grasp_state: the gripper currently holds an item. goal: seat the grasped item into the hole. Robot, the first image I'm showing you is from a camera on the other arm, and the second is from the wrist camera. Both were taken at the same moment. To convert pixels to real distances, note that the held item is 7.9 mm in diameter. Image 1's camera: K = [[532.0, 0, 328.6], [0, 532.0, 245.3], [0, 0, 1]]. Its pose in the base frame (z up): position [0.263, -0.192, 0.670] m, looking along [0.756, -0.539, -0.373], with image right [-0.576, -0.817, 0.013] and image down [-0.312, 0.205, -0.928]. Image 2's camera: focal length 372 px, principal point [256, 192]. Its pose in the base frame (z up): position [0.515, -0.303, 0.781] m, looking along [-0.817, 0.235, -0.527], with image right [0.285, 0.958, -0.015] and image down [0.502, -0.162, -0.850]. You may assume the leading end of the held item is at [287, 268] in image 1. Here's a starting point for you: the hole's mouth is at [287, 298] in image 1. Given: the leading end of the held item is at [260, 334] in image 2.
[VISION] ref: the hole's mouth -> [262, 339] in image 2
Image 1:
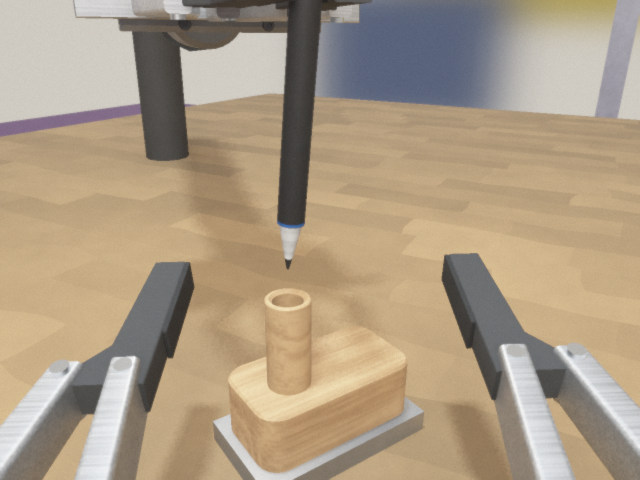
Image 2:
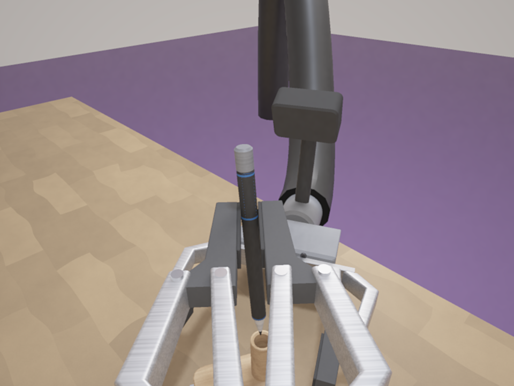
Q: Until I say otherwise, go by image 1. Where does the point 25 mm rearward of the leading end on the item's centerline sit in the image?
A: [293, 188]
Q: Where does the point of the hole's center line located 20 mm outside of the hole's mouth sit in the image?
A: [286, 234]
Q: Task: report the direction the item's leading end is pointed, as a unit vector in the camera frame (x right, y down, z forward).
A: [-0.09, 0.90, 0.42]
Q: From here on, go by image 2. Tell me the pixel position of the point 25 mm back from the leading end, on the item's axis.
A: [257, 300]
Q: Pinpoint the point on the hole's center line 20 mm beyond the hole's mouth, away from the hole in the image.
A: [261, 316]
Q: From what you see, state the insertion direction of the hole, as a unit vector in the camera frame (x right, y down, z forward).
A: [0.01, 0.85, 0.53]
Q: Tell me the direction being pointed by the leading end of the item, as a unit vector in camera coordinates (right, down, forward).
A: [0.07, 0.89, 0.46]
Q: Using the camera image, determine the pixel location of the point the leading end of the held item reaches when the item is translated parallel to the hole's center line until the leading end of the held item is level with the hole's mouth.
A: [260, 344]
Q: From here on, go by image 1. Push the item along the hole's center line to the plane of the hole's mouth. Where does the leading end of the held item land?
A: [288, 293]
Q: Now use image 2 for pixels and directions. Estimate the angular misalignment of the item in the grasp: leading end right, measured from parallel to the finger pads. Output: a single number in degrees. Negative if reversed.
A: 3
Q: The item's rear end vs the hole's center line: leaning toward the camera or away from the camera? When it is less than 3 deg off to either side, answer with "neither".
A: Away
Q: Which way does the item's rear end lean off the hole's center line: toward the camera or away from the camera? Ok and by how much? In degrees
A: Away, 5 deg
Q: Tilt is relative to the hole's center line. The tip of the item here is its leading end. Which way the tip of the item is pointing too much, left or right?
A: It points too much to the right.
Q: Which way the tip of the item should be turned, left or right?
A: It should be turned to the left.
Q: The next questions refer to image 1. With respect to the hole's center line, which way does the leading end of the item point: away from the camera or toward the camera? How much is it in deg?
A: Away, 4 deg
